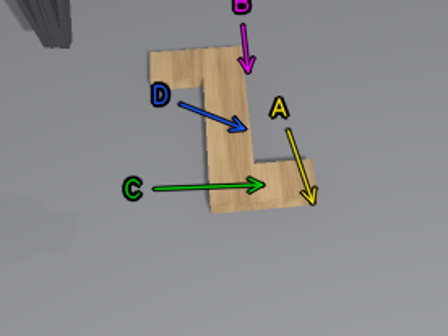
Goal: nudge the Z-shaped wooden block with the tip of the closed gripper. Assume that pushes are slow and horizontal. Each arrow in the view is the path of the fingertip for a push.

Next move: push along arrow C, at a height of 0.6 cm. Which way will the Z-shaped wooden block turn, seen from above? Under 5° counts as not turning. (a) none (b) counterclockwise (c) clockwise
b
